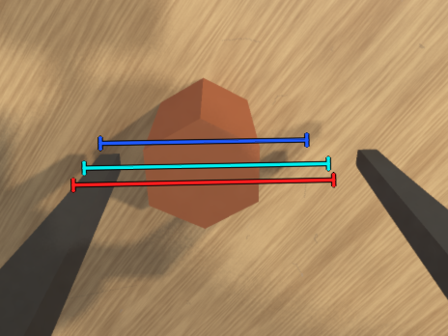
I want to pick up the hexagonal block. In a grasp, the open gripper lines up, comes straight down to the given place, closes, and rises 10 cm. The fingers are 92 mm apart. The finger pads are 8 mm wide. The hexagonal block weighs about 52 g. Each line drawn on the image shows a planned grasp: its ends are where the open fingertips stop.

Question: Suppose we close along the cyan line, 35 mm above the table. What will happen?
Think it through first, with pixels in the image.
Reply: Open fingertips: [84, 168] and [328, 163]
Way in: clear.
The fingers overlap it by 6 mm from their tips.
Width at the pads: 40 mm
Once gripped, the pads press on it head-on.
Weight: about 52 g
Center of mass: [204, 146], 1 mm horizontally from the middle of where it's gripped
The pads can hold that.
Answer: It's held firmly, and lifts cleanly.
